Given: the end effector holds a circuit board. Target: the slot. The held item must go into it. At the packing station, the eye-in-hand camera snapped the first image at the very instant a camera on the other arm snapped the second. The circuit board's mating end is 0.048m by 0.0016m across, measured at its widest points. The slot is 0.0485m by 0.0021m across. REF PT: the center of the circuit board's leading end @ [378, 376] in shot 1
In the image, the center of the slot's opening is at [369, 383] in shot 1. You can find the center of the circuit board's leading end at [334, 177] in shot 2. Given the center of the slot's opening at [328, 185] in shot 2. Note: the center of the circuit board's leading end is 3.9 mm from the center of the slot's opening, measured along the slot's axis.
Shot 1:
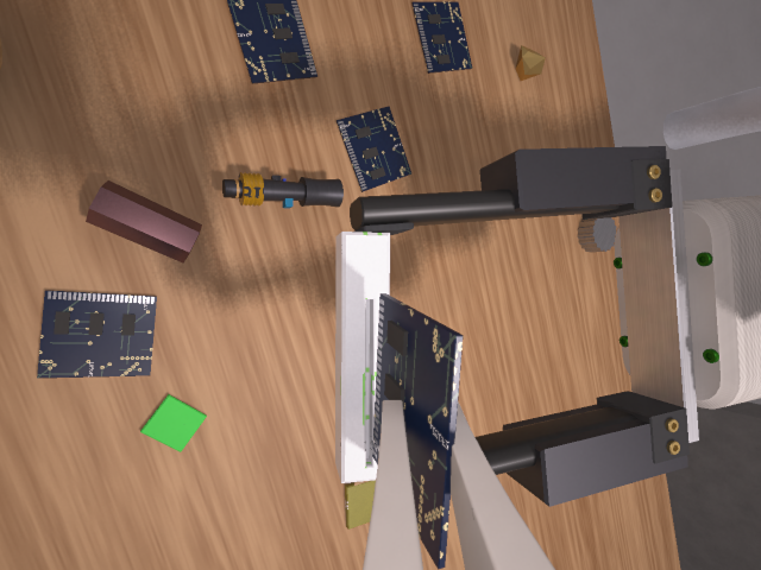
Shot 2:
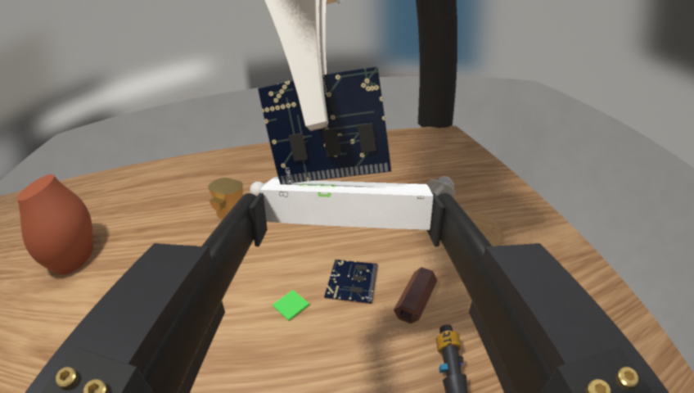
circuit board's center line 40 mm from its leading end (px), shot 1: [444, 451]
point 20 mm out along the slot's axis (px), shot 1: [385, 402]
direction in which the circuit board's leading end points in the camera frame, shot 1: [-0.33, -0.17, 0.93]
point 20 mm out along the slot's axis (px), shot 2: [328, 138]
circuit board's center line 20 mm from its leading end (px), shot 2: [325, 131]
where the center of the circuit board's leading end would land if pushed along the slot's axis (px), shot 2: [334, 186]
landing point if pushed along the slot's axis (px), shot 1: [375, 373]
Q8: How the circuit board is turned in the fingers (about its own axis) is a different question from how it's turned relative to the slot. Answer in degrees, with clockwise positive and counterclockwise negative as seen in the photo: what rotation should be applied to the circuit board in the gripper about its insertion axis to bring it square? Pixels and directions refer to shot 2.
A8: -2.7°
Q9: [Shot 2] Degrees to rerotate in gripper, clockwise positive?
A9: -2.7°
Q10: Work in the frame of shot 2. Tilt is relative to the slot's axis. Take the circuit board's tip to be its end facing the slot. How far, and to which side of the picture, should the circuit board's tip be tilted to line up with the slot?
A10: 9.7° to the left
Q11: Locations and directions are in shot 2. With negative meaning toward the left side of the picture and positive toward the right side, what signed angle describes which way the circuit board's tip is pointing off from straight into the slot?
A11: +9.7°
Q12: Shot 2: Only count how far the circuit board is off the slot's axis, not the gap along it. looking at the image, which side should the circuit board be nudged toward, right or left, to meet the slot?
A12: left
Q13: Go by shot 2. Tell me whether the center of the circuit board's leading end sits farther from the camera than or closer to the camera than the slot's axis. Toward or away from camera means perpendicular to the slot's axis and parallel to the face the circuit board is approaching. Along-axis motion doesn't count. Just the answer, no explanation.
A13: closer
